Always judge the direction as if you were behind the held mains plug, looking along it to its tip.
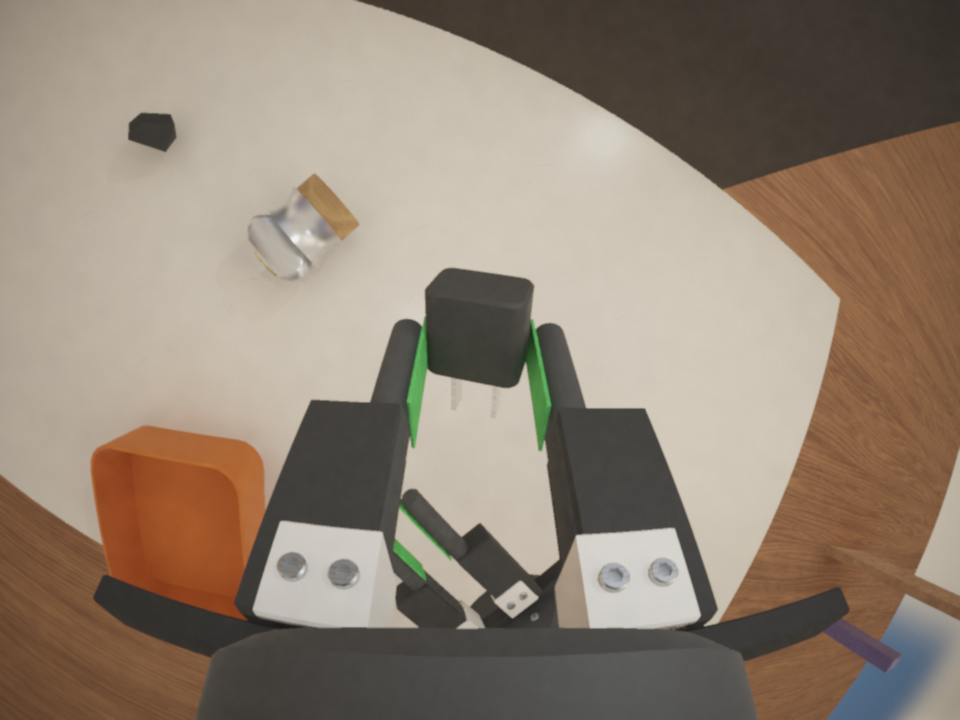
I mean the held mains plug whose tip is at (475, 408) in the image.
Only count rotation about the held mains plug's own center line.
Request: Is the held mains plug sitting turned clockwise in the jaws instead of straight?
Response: yes
